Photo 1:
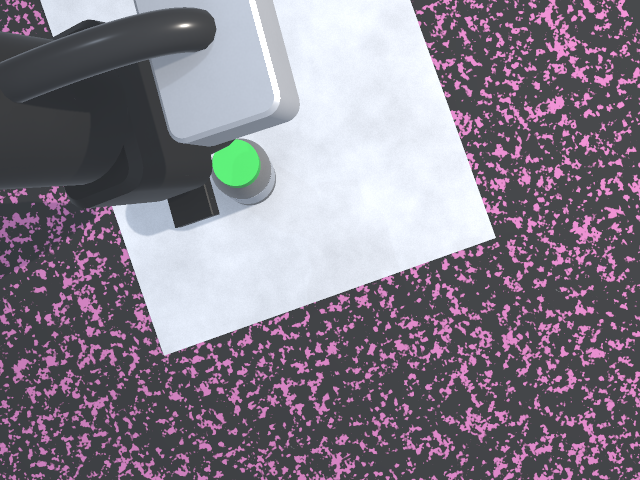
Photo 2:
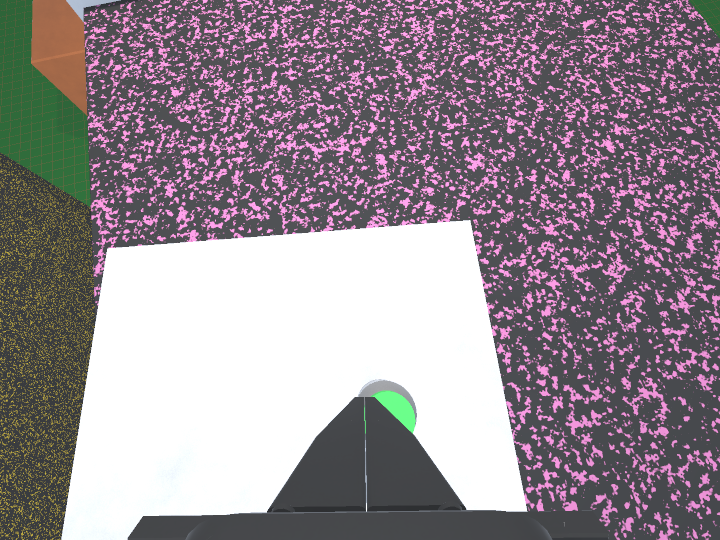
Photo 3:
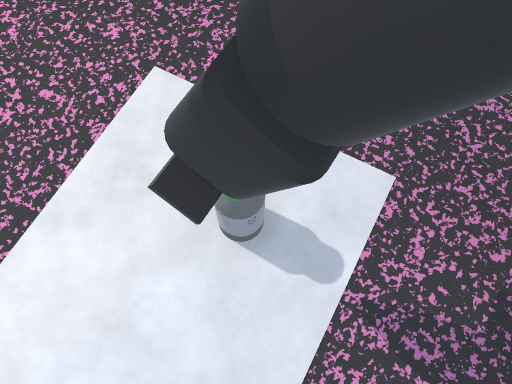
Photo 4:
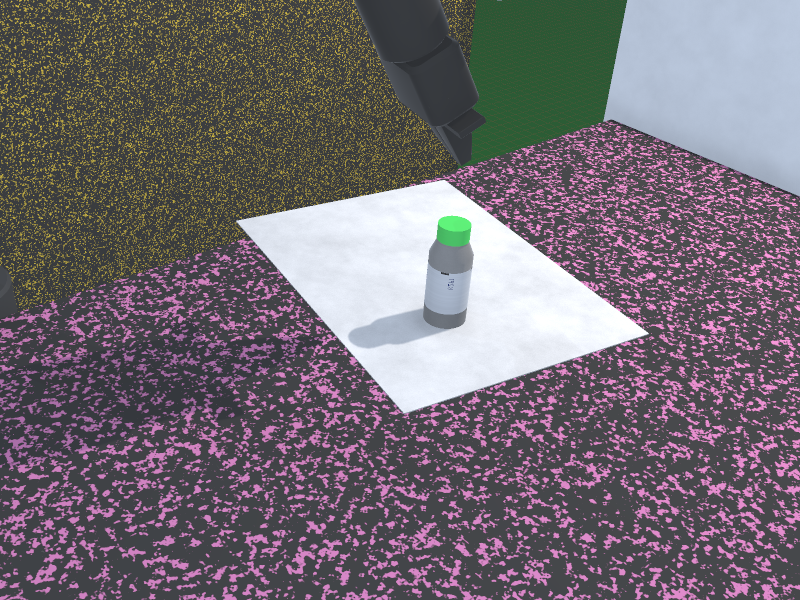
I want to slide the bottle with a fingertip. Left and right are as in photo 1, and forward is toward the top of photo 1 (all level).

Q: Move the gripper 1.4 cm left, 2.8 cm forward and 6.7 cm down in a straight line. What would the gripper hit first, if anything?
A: Nothing
